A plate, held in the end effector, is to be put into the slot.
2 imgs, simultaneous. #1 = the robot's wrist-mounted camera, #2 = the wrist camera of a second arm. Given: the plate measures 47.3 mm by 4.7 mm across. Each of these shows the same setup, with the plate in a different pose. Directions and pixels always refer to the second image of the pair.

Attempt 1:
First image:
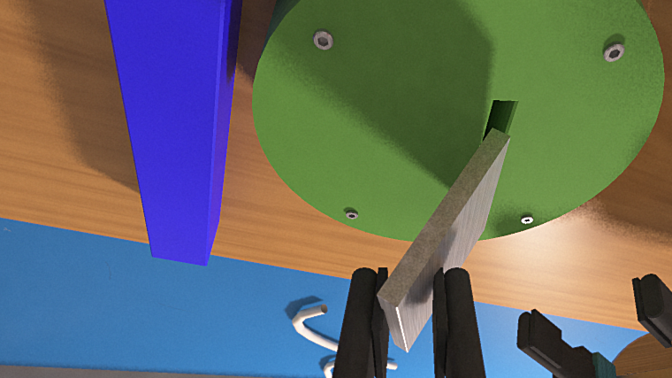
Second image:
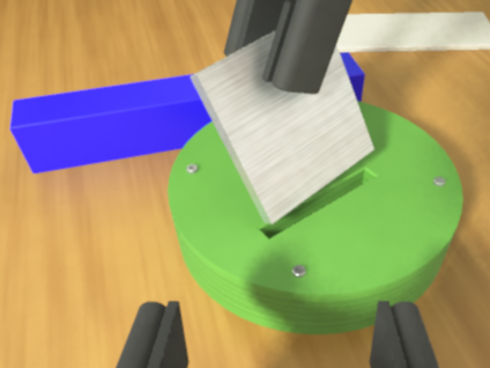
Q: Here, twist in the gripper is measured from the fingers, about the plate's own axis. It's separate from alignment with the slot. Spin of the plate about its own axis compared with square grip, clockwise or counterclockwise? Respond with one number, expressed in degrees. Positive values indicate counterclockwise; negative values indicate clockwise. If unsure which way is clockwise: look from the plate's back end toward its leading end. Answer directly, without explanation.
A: +1.5

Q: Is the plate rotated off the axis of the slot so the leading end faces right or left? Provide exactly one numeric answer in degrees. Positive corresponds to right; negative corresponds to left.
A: +26.4

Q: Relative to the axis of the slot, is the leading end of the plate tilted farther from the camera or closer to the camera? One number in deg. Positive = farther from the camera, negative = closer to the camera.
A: -19.9

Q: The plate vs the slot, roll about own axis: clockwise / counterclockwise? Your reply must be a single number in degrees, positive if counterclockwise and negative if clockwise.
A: +2.7

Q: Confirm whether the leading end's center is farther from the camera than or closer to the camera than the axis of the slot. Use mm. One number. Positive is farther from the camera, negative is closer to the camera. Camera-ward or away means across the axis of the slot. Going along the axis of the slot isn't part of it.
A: -0.2
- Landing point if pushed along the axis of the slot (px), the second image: [320, 200]
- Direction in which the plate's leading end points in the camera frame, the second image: [0.41, 0.80, 0.45]
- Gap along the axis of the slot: 7.1 mm

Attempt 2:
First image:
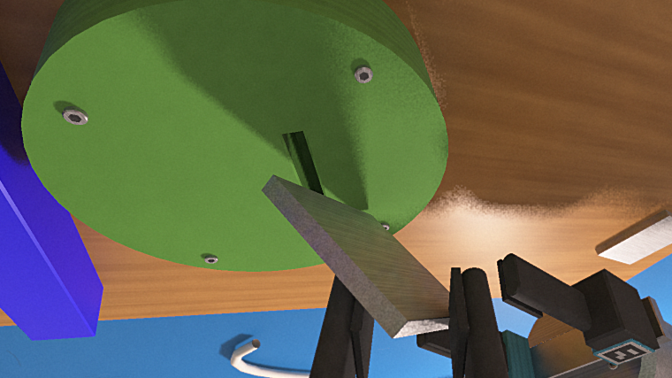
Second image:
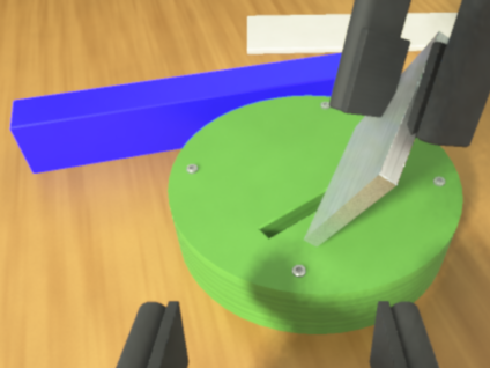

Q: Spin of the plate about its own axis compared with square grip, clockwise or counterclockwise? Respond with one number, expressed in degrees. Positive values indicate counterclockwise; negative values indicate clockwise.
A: +30.9

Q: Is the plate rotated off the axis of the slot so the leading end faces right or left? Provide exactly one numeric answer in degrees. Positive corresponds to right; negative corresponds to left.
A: -21.0

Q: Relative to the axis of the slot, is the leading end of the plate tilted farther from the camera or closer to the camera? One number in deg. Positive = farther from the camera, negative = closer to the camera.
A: +21.2

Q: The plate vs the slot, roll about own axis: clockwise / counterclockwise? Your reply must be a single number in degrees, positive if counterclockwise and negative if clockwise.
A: +30.6

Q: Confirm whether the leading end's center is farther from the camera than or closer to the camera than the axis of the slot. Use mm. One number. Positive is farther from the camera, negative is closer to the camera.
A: -0.1
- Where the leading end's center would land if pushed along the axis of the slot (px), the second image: [334, 201]
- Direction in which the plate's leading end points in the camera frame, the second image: [-0.32, 0.24, 0.92]
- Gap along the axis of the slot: 7.8 mm

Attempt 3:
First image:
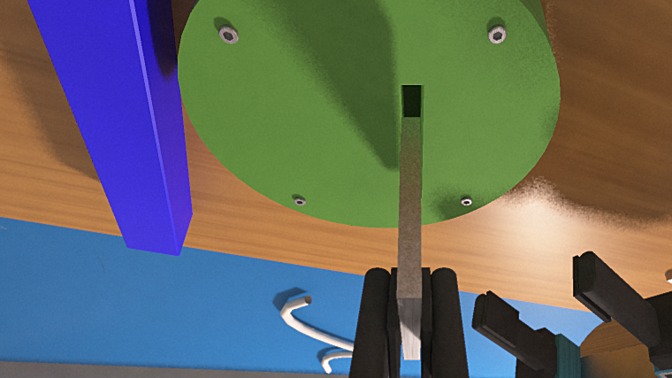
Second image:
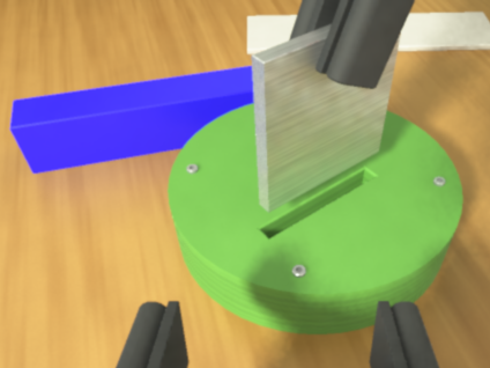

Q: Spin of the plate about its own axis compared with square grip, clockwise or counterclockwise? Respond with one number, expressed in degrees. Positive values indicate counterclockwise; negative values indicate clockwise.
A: 0.0

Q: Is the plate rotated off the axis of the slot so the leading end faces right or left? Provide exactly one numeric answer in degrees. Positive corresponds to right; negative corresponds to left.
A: 0.0

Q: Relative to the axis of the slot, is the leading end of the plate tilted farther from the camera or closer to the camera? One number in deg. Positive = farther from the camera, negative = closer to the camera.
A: 0.0

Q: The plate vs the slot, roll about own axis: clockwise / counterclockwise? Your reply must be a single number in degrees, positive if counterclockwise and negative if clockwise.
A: 0.0

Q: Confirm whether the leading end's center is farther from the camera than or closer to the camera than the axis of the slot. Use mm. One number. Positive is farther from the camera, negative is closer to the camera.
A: 0.0
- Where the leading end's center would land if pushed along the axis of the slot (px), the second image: [320, 200]
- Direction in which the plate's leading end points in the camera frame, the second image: [0.00, 0.62, 0.78]
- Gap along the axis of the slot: 10.3 mm

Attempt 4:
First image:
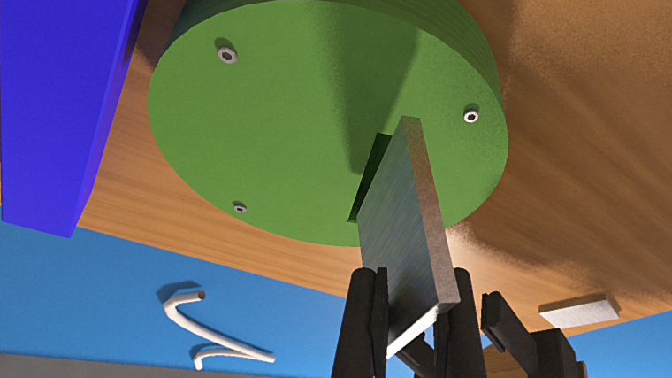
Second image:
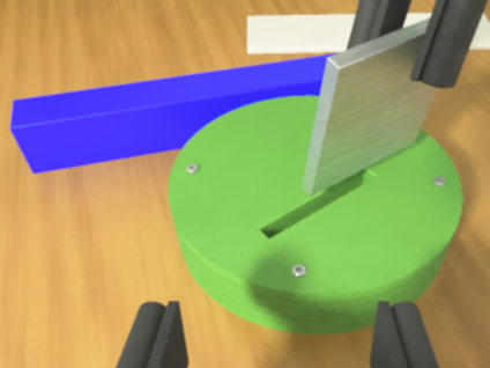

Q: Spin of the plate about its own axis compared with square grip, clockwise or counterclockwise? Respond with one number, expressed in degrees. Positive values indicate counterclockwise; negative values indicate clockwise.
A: -20.7

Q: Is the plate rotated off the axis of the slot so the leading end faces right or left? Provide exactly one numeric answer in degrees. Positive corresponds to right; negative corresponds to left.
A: -6.7

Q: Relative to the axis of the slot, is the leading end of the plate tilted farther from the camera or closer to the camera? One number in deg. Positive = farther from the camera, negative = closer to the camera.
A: +6.8

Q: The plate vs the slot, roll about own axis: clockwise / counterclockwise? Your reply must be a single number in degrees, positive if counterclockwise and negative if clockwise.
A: -2.2

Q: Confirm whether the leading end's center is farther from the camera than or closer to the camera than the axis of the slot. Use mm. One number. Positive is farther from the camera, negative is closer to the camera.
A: +11.6
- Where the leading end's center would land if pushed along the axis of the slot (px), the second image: [358, 181]
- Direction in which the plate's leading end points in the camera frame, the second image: [-0.10, 0.51, 0.86]
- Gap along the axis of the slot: 7.9 mm

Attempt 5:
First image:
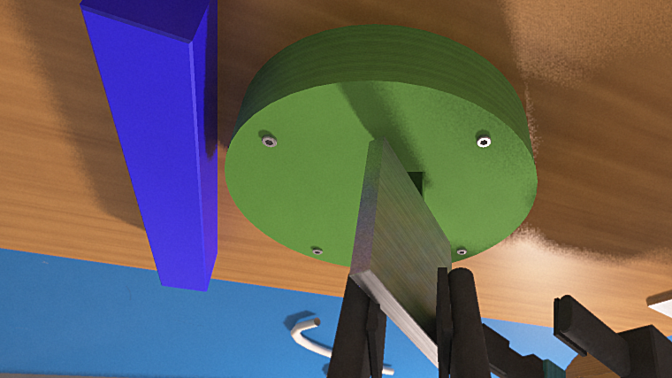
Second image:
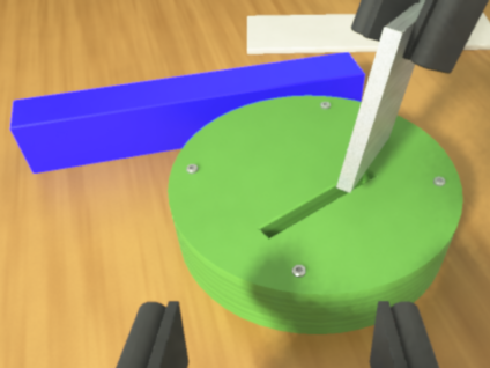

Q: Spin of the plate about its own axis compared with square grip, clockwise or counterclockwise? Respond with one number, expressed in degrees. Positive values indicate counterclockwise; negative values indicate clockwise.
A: +25.7

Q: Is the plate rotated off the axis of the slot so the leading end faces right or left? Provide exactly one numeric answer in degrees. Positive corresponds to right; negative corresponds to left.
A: -8.7

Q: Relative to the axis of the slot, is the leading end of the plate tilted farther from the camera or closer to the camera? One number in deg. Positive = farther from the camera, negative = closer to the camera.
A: -10.1

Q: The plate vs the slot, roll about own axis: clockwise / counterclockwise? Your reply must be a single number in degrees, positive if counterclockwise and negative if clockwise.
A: +25.7

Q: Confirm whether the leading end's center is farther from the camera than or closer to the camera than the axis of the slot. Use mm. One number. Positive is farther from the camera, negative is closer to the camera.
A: +15.1
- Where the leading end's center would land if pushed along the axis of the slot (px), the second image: [362, 175]
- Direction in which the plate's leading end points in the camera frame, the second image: [-0.18, 0.72, 0.67]
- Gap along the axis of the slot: 6.8 mm
